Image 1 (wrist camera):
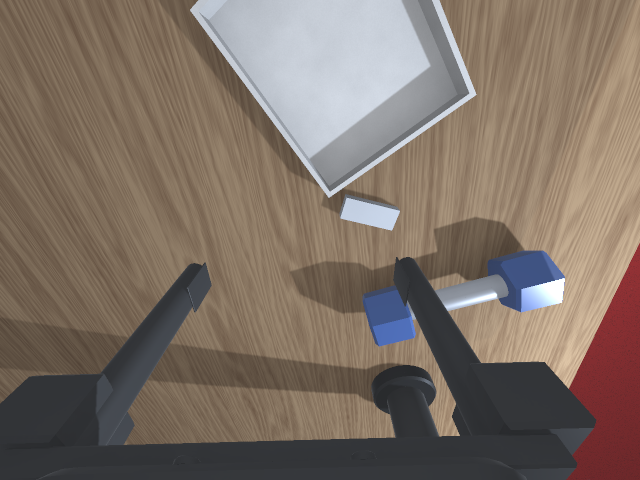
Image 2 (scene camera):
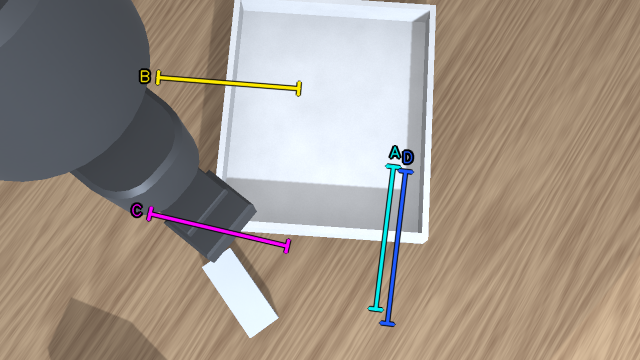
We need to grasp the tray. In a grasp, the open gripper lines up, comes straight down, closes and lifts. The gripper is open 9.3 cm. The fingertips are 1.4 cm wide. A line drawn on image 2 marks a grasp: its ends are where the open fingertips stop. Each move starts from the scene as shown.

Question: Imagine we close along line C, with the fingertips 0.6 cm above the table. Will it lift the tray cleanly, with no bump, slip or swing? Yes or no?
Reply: No

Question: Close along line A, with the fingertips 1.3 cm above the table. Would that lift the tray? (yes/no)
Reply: yes

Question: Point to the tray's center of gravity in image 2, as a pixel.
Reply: (327, 118)
